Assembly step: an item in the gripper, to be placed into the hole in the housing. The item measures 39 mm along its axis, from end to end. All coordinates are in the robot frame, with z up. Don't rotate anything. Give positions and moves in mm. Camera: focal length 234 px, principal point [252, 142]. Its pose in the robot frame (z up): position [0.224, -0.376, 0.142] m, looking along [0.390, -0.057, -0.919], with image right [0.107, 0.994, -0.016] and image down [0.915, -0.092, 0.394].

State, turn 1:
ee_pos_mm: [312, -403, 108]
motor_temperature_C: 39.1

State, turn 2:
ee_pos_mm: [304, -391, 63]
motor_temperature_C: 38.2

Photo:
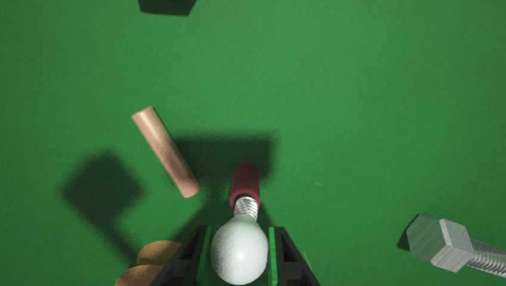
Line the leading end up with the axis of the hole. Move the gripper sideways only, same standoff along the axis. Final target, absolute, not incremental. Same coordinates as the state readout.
[310, -393, 63]
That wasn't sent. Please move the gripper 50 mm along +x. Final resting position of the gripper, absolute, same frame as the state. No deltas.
[354, -391, 63]
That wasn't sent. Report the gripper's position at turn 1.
[312, -403, 108]
